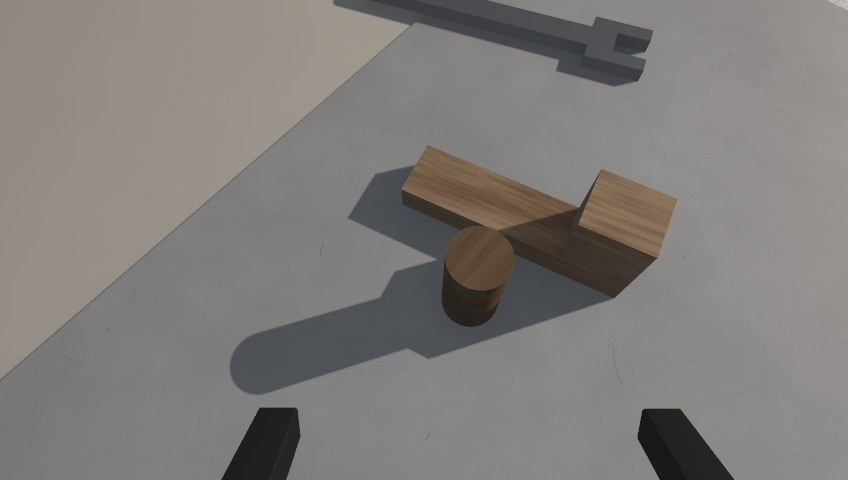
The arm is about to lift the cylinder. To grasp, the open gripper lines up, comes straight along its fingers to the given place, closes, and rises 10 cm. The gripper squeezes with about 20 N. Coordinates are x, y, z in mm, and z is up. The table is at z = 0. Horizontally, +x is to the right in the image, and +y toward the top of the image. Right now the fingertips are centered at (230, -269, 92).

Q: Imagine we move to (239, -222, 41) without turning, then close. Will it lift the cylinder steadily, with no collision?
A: No.

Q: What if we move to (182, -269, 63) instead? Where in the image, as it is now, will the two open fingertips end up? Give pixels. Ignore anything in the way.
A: (160, 431) and (439, 432)

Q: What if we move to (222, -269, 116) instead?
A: (233, 412) and (644, 414)

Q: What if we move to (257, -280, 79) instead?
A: (411, 474) and (735, 476)

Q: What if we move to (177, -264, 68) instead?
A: (137, 412) and (421, 413)

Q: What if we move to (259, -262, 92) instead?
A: (417, 392) and (751, 393)

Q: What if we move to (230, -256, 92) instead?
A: (304, 367) and (630, 368)

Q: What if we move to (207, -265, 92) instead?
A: (209, 405) and (544, 406)
